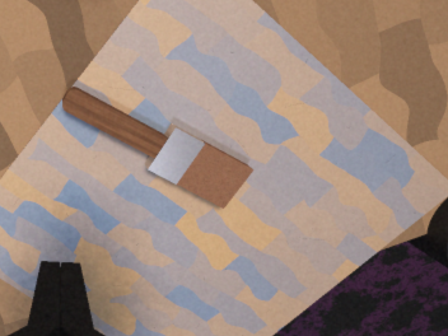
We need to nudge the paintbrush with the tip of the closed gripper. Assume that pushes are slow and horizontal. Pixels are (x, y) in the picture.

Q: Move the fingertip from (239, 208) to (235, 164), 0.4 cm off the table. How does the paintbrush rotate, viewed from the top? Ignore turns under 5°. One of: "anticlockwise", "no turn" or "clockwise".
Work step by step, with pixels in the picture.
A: In the picture, it goes mostly up.
The center of mass is at (164, 149).
The push's line passes right of the center of mass.
Pushing up, right of the center of mass, turns it counterclockwise.
Answer: anticlockwise
